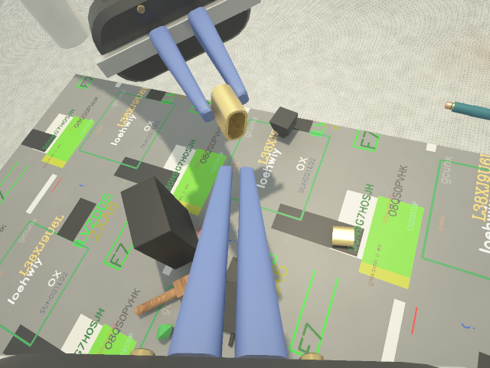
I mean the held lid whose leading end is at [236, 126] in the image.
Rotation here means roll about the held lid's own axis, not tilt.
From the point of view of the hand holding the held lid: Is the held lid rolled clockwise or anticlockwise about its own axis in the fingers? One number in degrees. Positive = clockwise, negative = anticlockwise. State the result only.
-19

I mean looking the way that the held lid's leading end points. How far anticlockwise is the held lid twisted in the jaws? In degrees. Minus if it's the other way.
19

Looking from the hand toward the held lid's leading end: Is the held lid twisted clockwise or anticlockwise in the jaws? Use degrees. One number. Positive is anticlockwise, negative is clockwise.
19

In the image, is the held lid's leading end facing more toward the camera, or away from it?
toward
